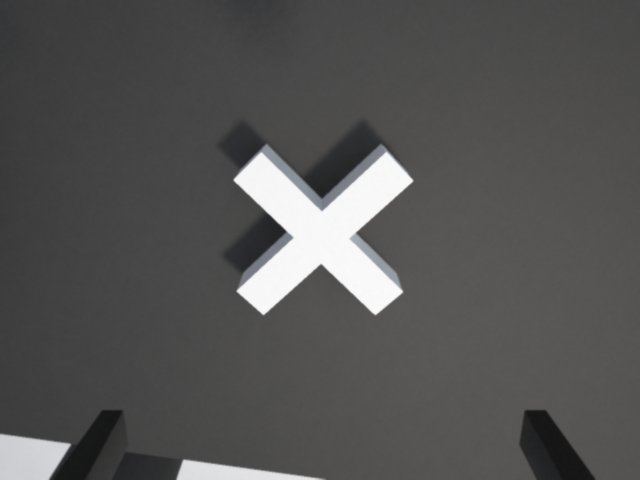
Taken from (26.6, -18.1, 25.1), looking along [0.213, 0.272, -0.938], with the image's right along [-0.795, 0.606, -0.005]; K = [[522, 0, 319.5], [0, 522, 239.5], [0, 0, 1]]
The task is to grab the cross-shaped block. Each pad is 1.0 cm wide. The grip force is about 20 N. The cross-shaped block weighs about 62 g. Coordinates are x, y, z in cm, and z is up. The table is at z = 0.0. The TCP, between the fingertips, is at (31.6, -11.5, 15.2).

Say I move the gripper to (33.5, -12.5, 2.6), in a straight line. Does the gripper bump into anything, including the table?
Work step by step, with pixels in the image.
Path of the gripper's tip: (323, 428) to (278, 247)
Height above the table: 15.2 cm to 2.6 cm
Nothing is in the way.
Answer: No.

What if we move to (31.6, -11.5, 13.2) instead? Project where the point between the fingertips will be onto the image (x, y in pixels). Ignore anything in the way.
(323, 375)

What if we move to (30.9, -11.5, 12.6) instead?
(343, 349)

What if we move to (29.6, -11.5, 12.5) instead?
(380, 324)

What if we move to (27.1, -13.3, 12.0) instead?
(416, 216)

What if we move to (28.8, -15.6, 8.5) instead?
(316, 161)

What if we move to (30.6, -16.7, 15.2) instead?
(207, 235)
